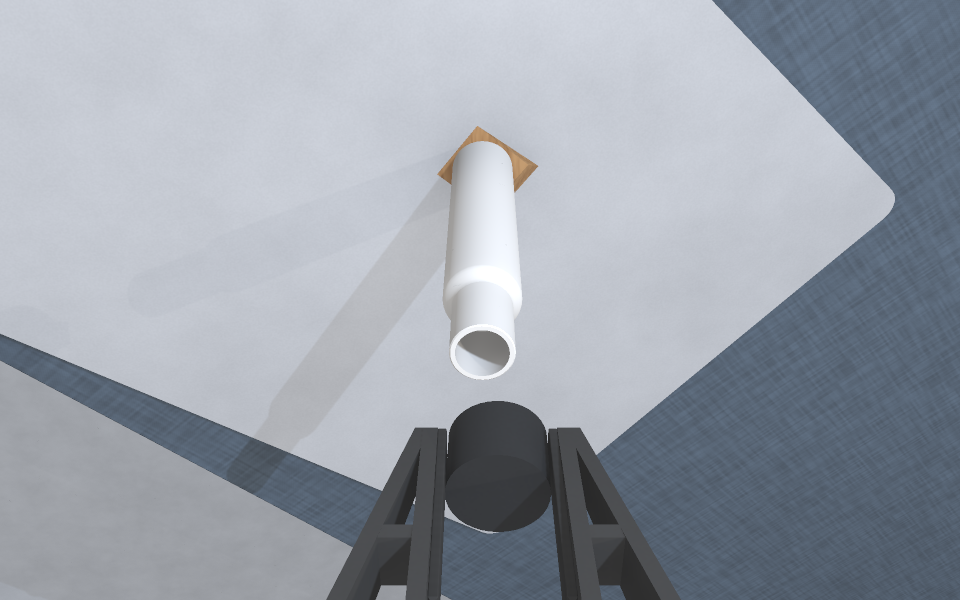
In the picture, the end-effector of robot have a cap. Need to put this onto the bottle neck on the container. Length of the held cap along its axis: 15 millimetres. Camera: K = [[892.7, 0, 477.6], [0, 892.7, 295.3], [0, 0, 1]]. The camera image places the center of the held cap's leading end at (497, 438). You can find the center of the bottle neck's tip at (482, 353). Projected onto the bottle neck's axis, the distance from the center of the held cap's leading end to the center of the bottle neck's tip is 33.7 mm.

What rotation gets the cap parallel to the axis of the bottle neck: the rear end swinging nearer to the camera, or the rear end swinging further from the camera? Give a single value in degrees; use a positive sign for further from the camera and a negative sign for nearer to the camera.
-2
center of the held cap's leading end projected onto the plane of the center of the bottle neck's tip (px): (495, 342)
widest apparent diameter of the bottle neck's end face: 67 px
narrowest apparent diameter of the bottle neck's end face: 55 px
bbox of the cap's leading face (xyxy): [448, 399, 546, 474]
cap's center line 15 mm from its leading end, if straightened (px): (498, 492)
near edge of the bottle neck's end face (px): (481, 325)
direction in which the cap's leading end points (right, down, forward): [0.02, -0.54, 0.84]

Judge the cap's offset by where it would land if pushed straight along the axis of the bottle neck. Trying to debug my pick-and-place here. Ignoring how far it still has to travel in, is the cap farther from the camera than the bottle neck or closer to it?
Closer
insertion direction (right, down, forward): [0.00, -0.50, 0.87]
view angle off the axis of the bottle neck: 34°
